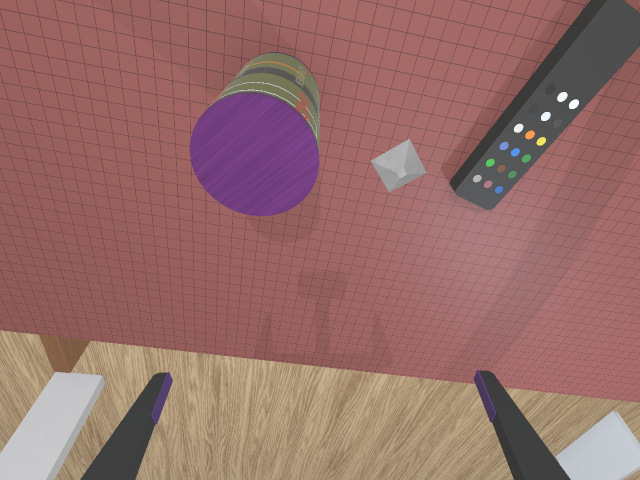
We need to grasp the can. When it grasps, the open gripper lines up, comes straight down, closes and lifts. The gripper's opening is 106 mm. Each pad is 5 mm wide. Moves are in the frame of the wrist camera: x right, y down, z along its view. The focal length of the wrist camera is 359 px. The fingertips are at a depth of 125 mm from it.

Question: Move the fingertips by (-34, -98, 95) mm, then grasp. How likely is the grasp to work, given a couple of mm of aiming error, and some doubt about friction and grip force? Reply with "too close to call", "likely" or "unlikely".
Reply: too close to call

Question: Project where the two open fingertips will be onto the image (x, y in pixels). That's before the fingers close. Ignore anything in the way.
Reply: (180, 157) and (352, 155)

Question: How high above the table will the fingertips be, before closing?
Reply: 86 mm
